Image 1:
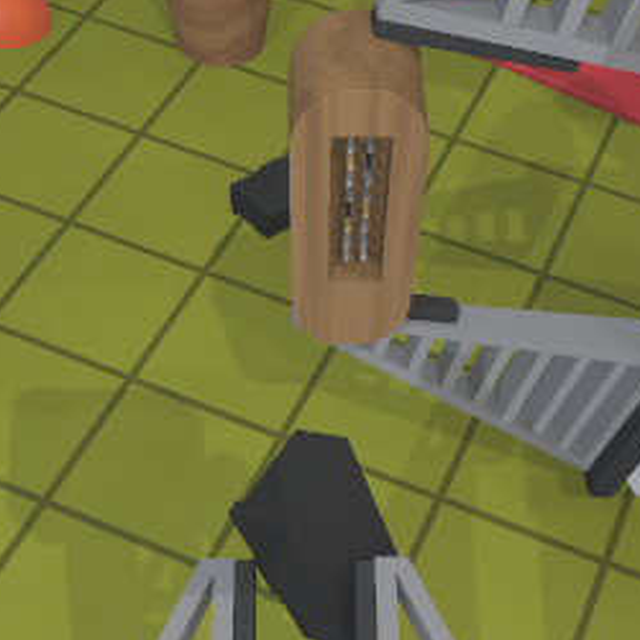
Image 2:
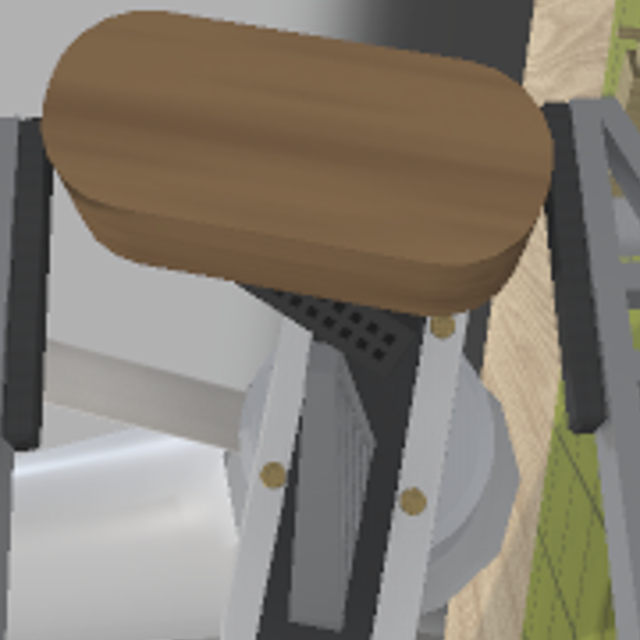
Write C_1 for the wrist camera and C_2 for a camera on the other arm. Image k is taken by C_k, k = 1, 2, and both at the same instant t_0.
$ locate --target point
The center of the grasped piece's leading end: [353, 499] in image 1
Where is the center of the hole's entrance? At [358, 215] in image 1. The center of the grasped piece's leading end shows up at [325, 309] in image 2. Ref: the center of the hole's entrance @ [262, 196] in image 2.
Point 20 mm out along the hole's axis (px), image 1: [363, 323]
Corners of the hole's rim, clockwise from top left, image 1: [331, 137], [393, 136], [380, 281], [327, 282]
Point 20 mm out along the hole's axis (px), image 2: [271, 259]
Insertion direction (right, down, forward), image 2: [-0.03, -0.31, -0.95]
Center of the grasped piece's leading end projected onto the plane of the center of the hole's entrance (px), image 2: [323, 186]
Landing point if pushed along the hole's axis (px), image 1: [342, 247]

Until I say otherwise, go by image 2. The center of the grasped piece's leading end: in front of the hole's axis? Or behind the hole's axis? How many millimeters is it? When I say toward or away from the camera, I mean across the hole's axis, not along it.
0 mm

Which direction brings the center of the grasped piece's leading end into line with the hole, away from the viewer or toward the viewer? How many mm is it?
0 mm

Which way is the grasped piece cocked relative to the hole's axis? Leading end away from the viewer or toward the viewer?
Toward

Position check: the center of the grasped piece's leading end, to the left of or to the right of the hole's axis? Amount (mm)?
Right, 6 mm

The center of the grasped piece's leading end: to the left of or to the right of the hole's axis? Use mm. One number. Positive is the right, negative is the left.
6

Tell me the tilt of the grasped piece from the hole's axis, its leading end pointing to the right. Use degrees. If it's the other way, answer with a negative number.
-10

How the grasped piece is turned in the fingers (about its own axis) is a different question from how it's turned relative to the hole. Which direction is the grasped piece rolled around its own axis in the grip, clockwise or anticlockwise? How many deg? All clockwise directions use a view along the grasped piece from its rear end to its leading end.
Anticlockwise, 24°

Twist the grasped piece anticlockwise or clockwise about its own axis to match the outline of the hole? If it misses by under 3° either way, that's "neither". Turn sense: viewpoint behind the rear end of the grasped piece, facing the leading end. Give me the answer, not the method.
Clockwise

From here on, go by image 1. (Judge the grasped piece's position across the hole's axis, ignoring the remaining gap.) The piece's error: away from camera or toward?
Away from the camera.
